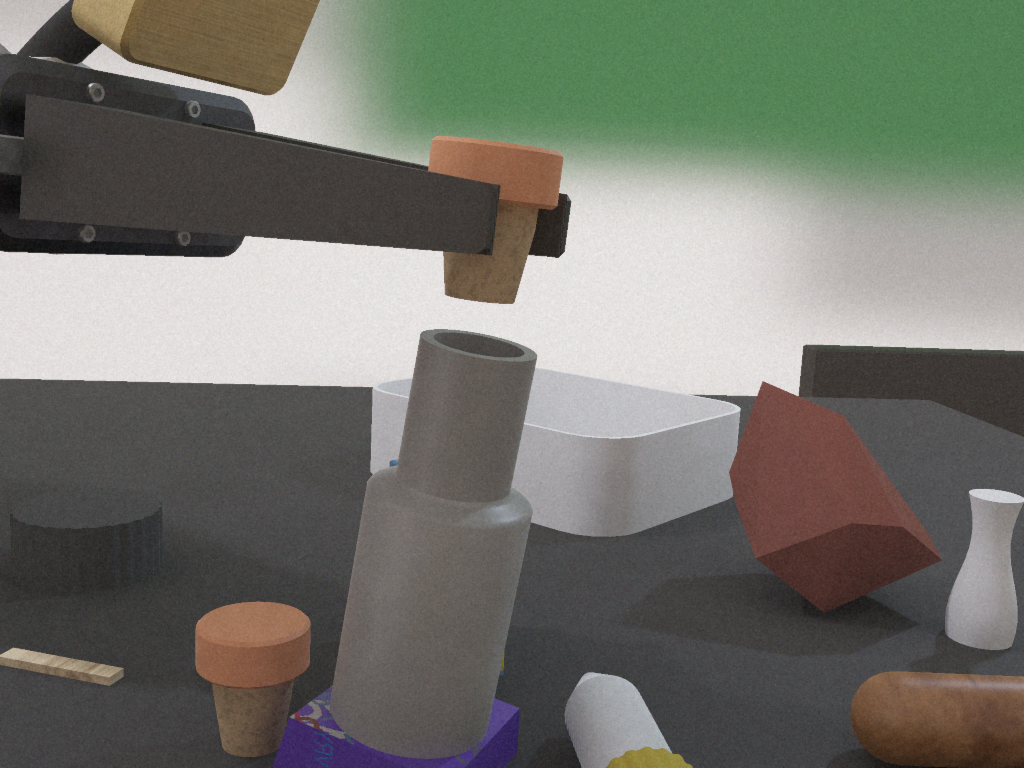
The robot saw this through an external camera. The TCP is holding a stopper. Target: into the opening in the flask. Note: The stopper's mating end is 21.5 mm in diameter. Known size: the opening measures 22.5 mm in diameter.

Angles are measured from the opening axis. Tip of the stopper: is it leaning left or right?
Right.

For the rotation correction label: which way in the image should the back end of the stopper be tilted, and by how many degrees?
Right, 4°

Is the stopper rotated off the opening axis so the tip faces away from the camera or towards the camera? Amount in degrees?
4° towards

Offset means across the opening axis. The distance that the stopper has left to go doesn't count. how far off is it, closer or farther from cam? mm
closer, 10 mm

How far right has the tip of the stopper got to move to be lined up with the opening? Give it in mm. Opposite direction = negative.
+2

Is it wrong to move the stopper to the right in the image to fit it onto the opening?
No

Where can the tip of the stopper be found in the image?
[479, 298]

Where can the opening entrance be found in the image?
[478, 344]

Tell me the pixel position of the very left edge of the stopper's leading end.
[444, 294]

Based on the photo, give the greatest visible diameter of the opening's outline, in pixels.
93

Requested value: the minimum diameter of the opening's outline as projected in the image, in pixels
19

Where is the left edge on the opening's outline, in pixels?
[433, 336]

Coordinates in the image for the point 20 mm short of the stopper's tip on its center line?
[490, 211]

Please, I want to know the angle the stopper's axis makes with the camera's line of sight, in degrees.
85

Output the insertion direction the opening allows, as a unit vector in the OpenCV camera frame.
[-0.19, 0.95, 0.23]

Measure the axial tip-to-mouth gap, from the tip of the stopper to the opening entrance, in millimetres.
13

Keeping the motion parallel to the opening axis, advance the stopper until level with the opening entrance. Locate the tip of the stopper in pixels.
[469, 351]

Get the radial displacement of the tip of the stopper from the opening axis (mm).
10

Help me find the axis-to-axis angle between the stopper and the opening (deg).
6
